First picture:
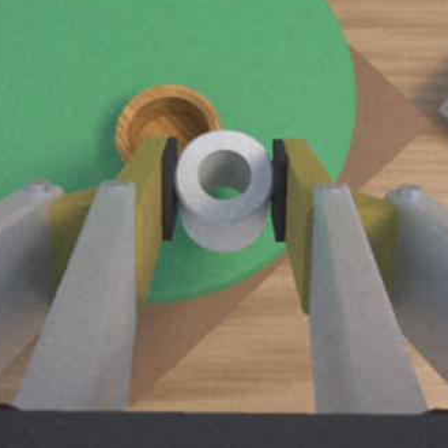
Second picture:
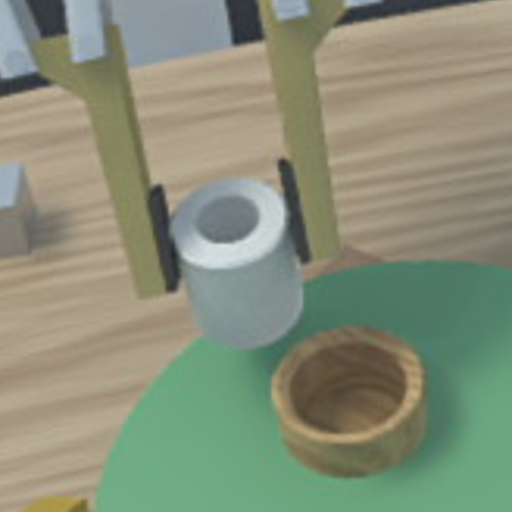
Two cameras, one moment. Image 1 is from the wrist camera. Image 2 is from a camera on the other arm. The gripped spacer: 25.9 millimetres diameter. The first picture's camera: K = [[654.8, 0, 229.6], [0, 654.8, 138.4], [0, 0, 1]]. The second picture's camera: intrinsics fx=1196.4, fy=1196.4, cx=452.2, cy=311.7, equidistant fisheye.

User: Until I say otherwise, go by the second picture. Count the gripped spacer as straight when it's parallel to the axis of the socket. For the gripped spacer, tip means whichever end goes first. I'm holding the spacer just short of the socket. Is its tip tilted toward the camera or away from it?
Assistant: Away from the camera.
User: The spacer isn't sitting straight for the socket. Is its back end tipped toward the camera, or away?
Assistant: Toward
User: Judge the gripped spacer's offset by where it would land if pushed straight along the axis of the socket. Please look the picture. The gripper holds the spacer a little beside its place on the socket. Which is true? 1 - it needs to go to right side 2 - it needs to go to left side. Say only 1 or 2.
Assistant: 1
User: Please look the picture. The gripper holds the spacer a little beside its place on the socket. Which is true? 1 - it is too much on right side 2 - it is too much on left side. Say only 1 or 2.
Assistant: 2
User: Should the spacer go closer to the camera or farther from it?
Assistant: Closer
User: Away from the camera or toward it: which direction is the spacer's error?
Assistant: Away from the camera.
